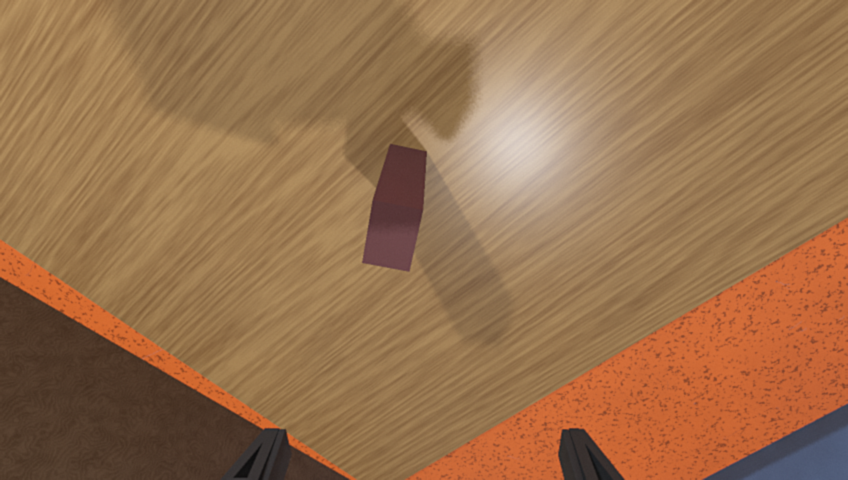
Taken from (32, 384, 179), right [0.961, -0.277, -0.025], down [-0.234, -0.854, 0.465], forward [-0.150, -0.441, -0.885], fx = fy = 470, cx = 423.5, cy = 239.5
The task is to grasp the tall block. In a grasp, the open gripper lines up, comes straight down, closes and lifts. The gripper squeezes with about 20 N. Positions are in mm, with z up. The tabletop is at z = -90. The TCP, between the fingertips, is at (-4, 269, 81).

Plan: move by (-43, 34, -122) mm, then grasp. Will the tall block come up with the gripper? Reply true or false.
false
